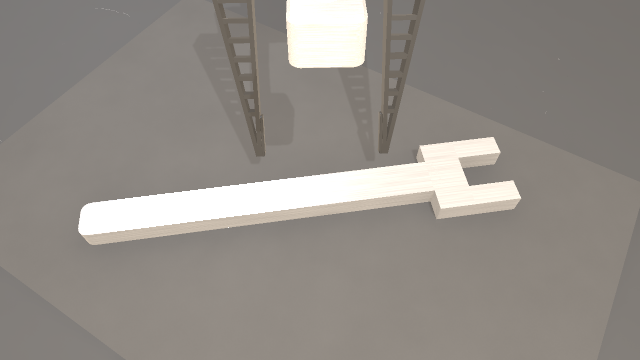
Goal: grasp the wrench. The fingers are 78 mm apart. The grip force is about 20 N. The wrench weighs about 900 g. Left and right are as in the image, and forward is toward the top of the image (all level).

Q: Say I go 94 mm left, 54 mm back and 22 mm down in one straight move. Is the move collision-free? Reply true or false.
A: false
